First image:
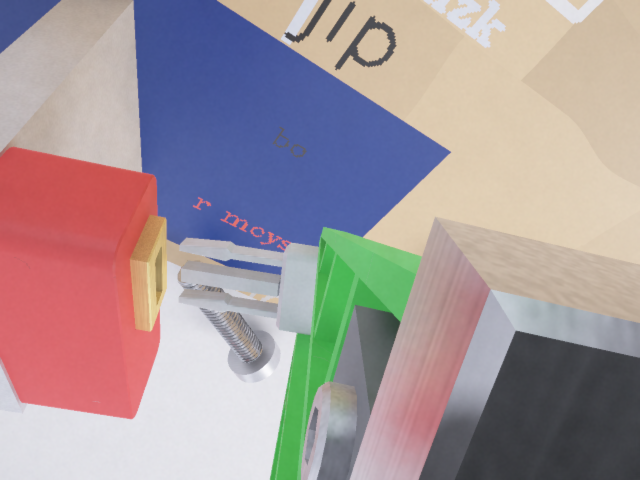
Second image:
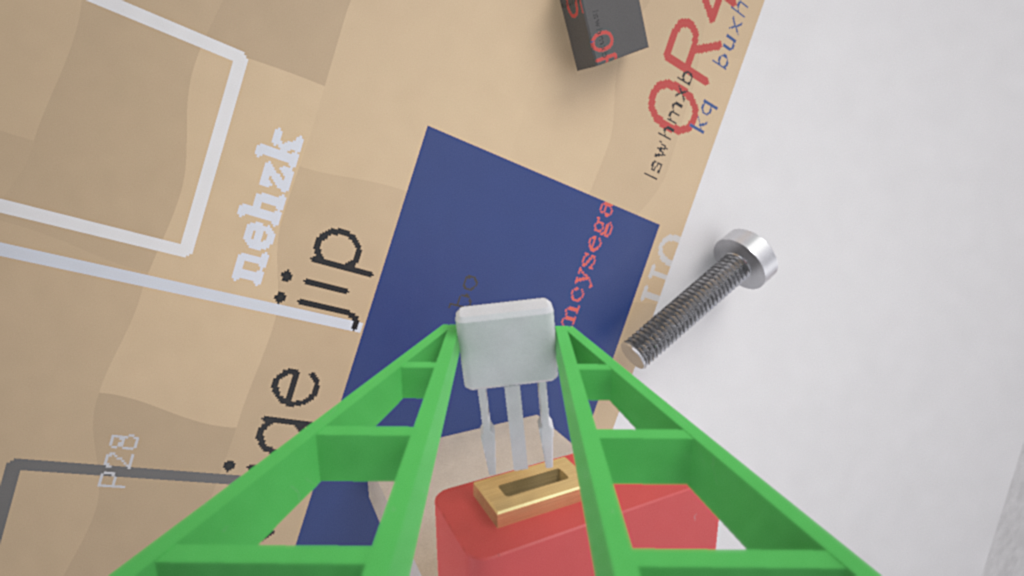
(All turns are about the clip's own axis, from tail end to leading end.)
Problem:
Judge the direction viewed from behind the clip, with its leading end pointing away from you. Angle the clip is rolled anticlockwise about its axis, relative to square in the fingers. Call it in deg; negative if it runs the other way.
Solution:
3.9
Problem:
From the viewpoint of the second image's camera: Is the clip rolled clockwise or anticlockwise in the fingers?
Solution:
anticlockwise
